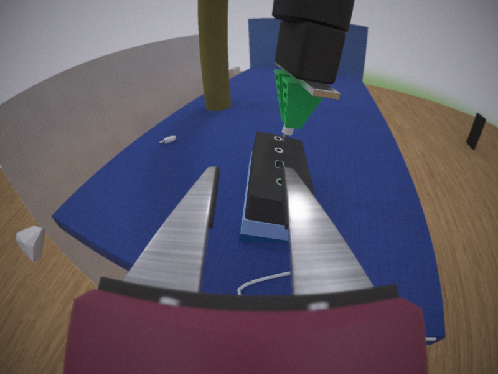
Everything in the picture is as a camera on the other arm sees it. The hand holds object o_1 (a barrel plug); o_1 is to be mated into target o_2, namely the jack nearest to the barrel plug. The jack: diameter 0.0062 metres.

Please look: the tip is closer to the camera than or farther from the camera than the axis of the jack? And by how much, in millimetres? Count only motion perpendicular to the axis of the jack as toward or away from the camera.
Hard to tell from this view: probably between 8 mm closer and 3 mm farther. I'd look again from closer, or from another side.

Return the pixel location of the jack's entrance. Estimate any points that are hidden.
(278, 150)

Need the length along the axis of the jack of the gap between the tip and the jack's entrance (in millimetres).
14

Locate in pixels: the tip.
(283, 141)

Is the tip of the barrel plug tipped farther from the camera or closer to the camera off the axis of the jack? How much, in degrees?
Can't tell exactly from this view: somewhere between 8° closer and 26° farther. I'd look again from closer, or from another side.

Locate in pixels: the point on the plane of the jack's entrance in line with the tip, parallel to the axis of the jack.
(280, 151)
